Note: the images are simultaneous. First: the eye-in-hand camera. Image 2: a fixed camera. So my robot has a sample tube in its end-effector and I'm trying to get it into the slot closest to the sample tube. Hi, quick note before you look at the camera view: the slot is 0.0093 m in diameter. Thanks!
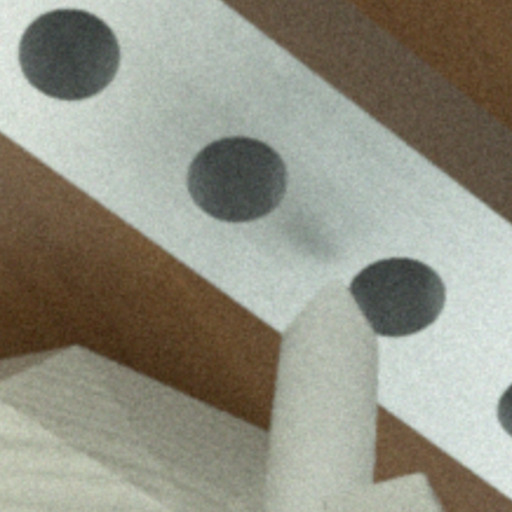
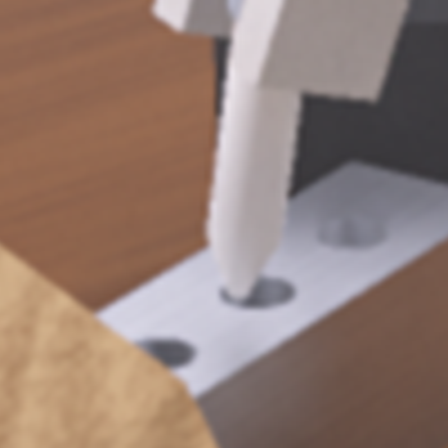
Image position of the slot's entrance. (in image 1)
(395, 297)

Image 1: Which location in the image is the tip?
(335, 289)

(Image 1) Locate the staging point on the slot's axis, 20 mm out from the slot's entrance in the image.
(425, 433)

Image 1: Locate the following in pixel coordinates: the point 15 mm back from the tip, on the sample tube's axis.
(324, 405)

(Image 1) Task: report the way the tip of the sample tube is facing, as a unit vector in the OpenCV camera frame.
[0.24, -0.59, 0.77]

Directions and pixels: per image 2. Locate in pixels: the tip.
(236, 292)

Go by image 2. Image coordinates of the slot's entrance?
(258, 292)

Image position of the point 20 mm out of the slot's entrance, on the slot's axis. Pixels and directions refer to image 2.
(251, 135)

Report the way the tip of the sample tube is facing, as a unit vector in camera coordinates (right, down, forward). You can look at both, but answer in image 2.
[-0.10, 0.88, 0.46]

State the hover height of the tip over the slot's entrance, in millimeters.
2.9 mm

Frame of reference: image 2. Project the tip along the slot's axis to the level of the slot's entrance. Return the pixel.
(237, 315)

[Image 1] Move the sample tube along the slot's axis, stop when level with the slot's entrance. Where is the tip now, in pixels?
(332, 271)

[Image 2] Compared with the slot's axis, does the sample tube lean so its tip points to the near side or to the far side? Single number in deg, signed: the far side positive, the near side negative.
7

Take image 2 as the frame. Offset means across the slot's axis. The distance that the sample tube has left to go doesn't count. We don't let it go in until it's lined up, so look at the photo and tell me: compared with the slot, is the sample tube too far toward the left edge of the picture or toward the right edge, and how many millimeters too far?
Toward the left edge, 2.5 mm

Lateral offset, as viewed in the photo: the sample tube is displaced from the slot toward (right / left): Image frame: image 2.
Left

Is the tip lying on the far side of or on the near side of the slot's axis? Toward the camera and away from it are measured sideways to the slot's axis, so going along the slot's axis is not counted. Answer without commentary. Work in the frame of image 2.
Near side

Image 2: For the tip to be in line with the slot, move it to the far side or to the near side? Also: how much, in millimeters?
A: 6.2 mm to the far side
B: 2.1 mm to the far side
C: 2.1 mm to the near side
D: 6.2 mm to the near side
A
